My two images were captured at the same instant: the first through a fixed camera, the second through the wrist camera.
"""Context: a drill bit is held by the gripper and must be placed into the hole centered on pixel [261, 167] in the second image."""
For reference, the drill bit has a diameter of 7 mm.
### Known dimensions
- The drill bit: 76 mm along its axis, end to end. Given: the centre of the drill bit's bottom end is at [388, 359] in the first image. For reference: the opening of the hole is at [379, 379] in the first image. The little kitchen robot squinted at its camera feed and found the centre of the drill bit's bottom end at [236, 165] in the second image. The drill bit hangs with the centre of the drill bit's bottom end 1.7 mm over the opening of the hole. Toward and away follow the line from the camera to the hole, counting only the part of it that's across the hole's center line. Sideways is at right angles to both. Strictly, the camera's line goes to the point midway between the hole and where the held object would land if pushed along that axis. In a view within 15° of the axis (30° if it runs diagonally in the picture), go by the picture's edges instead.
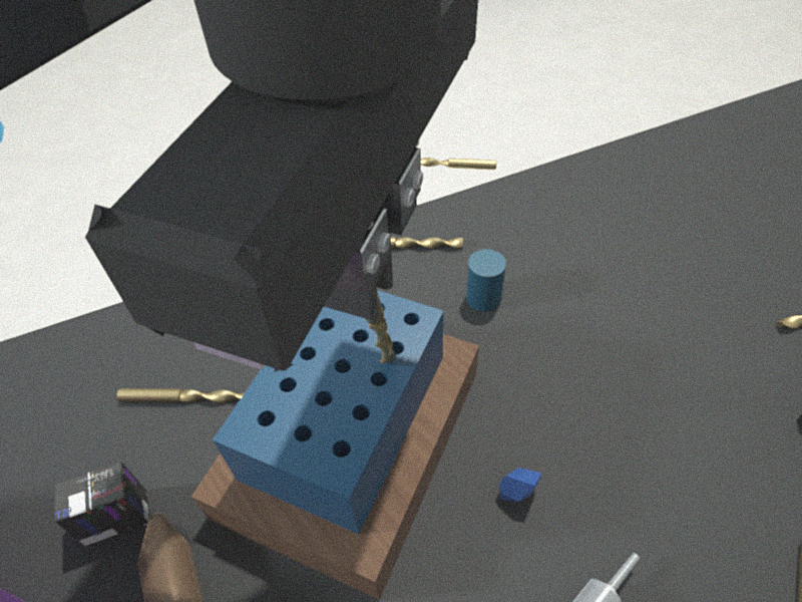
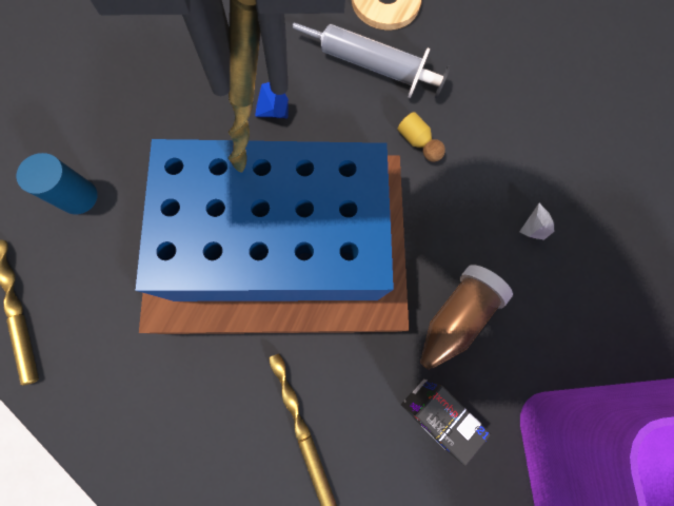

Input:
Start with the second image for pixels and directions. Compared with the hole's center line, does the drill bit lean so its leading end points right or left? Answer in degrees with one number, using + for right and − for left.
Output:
-13

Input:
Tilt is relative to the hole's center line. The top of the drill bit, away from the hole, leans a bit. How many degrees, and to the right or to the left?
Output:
13° to the right
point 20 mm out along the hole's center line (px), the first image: [375, 351]
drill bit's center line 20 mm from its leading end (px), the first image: [382, 340]
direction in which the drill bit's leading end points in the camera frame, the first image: [0.10, 0.45, 0.89]
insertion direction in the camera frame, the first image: [0.04, 0.64, 0.77]
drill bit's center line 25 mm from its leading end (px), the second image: [239, 129]
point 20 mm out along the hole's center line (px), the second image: [253, 141]
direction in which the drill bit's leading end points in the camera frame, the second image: [-0.27, 0.25, 0.93]
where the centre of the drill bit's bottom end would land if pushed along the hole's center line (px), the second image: [237, 167]
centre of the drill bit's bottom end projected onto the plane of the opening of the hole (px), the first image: [388, 361]
